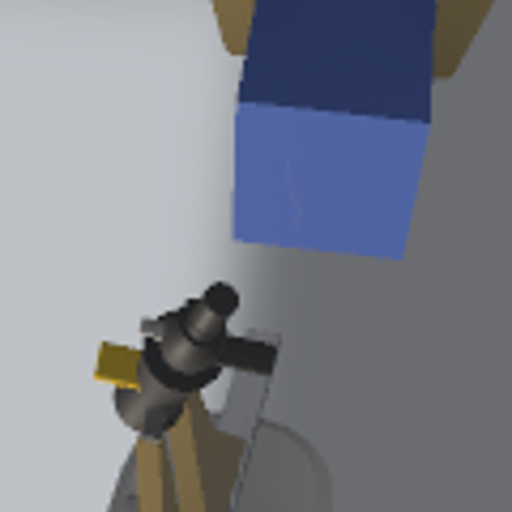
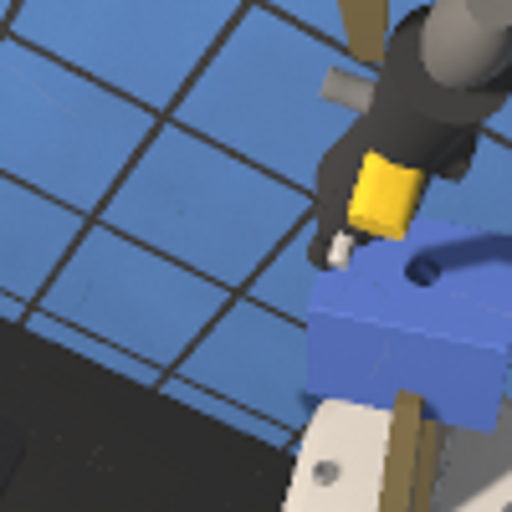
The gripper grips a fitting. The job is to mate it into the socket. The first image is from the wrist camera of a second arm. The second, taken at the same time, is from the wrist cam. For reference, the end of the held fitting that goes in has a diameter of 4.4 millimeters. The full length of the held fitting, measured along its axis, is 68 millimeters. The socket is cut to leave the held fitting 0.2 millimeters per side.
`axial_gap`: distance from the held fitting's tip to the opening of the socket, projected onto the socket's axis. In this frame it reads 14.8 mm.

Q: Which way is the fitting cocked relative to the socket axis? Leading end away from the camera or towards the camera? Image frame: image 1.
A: towards

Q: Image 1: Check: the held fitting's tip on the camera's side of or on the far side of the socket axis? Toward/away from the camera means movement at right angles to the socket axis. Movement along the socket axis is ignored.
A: camera's side

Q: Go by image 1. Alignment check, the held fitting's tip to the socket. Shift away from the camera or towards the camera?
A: away

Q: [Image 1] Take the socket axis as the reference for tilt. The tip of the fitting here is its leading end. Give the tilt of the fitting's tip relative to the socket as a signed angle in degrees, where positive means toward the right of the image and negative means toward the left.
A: +13.3°

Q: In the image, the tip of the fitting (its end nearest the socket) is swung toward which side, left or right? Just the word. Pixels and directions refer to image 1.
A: right
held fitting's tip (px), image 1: [221, 298]
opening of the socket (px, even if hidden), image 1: [329, 160]
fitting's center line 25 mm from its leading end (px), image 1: [183, 350]
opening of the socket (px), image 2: [423, 271]
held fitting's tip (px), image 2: [323, 254]
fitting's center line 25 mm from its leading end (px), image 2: [370, 183]
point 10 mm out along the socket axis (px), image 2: [427, 226]
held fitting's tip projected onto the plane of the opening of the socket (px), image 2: [323, 320]
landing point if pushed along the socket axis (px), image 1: [222, 222]

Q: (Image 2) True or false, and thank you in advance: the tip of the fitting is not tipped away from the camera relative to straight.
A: False

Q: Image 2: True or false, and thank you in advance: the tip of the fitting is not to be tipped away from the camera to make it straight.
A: True

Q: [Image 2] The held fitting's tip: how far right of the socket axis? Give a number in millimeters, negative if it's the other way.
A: -12.9

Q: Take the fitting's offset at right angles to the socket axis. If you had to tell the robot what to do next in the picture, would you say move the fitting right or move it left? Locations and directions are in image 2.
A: I'd say move it right.
